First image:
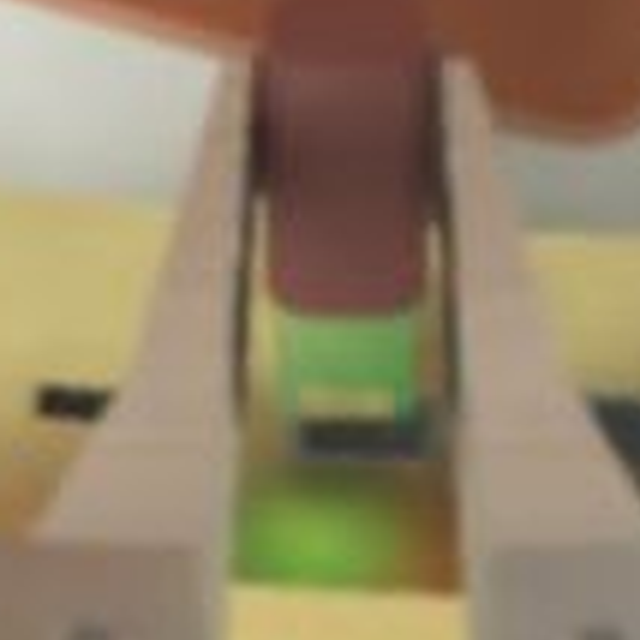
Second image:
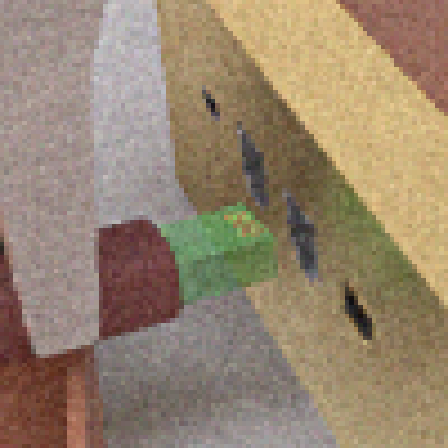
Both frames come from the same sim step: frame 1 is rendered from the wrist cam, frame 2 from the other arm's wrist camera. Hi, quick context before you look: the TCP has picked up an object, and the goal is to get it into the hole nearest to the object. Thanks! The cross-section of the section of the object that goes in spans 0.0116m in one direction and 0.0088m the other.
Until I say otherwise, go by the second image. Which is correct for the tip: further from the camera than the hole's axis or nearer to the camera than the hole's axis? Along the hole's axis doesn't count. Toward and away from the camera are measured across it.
Nearer
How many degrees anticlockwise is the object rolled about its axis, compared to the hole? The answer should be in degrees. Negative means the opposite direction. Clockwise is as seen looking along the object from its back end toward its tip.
0
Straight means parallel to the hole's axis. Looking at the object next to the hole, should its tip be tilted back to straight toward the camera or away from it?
Its tip should be tilted back toward the camera.
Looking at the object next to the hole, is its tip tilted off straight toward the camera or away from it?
Its tip is tilted off away from the camera.
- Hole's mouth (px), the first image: (367, 429)
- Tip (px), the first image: (346, 392)
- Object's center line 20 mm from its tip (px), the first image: (346, 230)
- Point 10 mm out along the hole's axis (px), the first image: (380, 356)
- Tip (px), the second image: (261, 239)
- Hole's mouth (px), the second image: (302, 233)
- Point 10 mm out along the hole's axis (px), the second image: (236, 248)
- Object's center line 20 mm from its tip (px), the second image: (130, 276)
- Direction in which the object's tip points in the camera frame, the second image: [0.86, -0.27, 0.42]
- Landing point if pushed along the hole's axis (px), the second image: (306, 229)
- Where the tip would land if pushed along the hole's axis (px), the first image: (338, 443)
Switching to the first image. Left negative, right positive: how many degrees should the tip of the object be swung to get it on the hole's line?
-6°
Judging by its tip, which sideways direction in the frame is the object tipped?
Right
